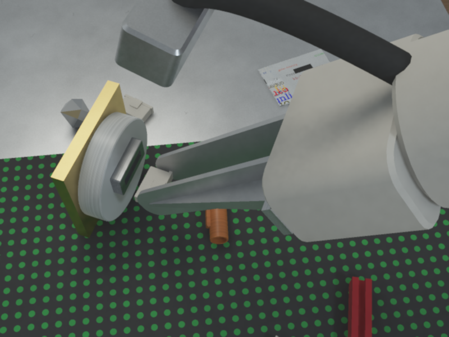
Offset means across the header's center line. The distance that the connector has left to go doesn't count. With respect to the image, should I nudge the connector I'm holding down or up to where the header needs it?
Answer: up
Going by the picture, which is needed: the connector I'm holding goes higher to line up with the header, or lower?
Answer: higher
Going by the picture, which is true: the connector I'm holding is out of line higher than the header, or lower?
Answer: lower
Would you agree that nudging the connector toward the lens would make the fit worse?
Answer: Yes
